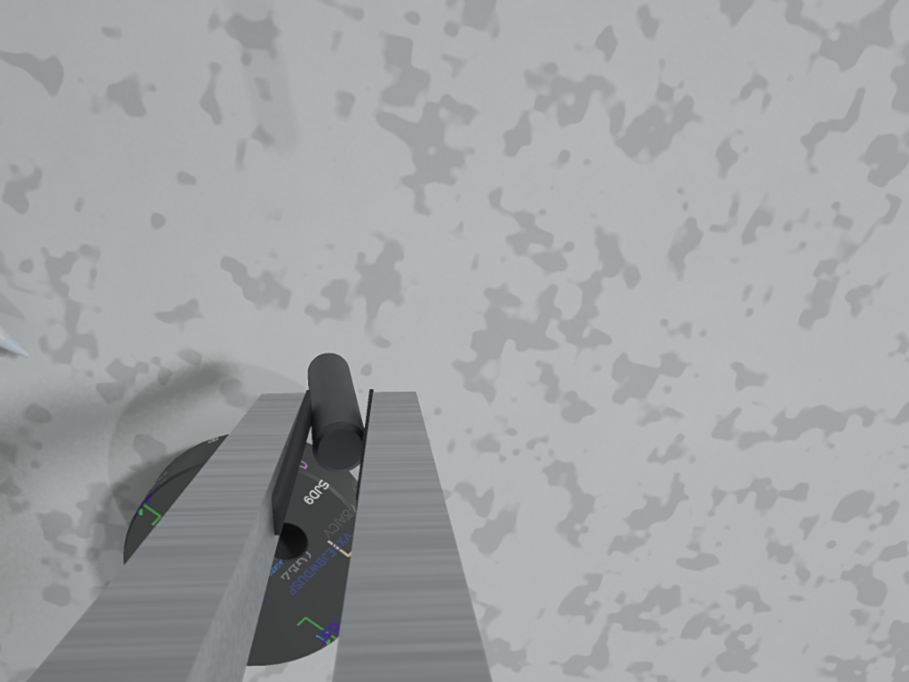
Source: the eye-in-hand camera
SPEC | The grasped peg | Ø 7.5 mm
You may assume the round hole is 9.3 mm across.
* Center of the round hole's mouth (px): (284, 542)
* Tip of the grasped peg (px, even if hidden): (328, 371)
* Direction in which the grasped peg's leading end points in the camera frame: [-0.21, -0.26, 0.94]
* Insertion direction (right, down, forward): [-0.07, -0.33, 0.94]
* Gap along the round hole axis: 14.3 mm
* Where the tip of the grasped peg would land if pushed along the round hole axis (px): (335, 345)
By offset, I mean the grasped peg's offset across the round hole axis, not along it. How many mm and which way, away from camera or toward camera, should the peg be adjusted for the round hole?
46.3 mm away from the camera.
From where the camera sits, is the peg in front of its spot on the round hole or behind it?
in front
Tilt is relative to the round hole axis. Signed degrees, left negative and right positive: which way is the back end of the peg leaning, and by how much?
+7.0°
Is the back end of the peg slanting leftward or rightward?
It slants rightward.
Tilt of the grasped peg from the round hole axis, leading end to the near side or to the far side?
Far side
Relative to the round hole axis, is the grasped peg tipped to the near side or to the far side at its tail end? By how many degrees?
Near side, 5.9°
